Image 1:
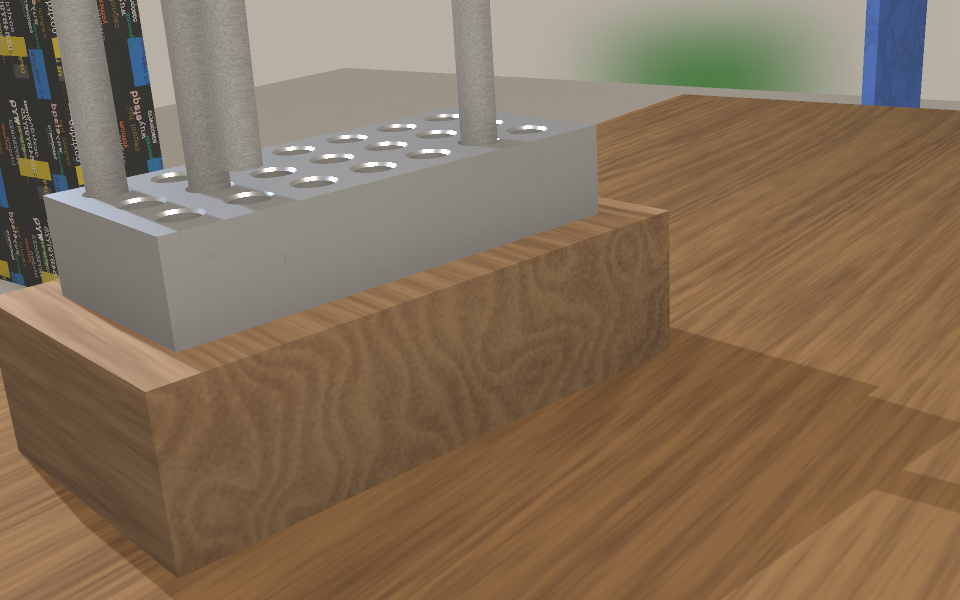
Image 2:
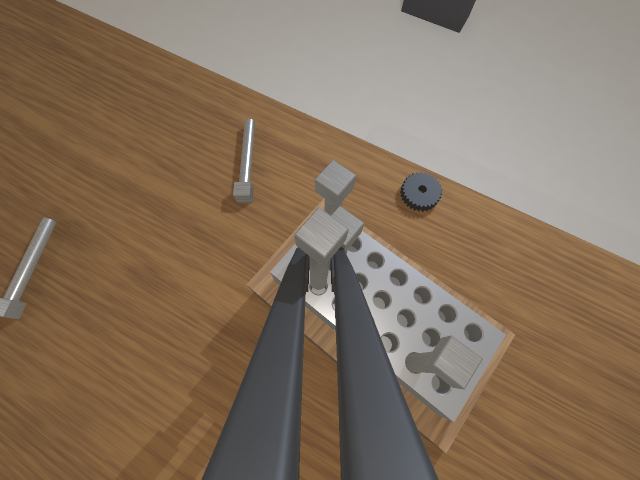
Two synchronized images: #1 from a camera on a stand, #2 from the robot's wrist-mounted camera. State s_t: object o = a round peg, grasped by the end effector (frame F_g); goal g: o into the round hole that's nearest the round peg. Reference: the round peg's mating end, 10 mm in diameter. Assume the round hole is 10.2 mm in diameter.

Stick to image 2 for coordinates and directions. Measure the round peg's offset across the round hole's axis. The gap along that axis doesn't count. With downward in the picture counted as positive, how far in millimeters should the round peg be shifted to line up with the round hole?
+1 mm
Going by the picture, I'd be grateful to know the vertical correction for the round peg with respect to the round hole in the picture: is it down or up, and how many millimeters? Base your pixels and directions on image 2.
Down, 1 mm
